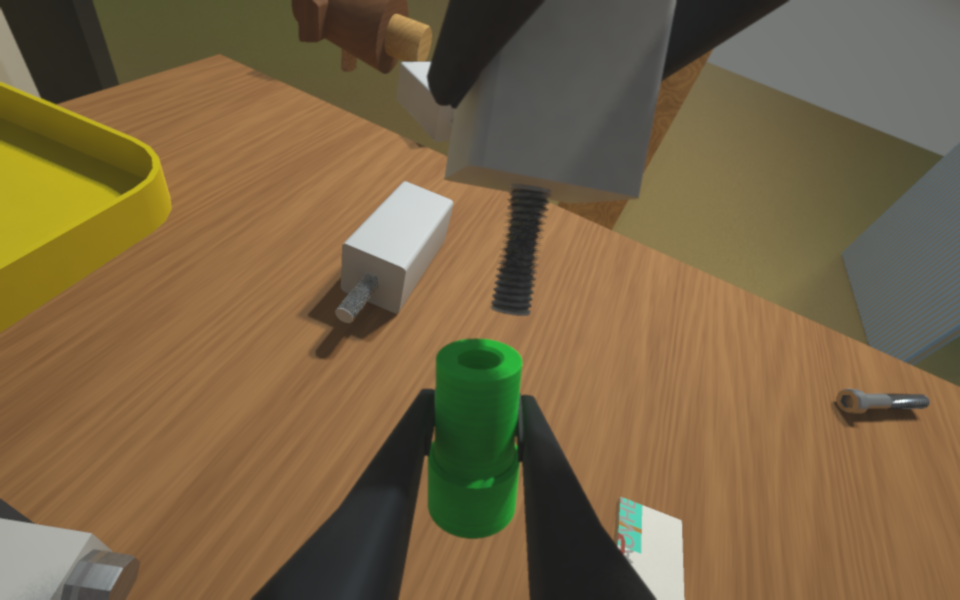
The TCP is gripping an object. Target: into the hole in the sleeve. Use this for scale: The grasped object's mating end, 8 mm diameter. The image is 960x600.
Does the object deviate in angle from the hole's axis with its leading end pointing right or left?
left
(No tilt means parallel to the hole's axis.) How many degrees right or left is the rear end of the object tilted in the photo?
5.6° right.
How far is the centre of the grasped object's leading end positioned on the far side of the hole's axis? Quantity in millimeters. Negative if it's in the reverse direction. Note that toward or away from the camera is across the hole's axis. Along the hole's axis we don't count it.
-3.9
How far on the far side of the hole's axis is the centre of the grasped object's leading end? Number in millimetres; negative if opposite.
-3.9
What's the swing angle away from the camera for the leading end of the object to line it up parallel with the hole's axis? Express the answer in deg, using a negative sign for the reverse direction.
13.7
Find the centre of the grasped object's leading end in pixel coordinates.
(509, 311)
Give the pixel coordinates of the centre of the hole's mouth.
(479, 356)
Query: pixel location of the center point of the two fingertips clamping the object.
(526, 104)
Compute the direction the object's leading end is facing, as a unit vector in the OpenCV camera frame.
[-0.16, 0.98, 0.14]
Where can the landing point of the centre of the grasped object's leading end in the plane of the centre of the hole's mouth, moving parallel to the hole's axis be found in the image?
(505, 367)
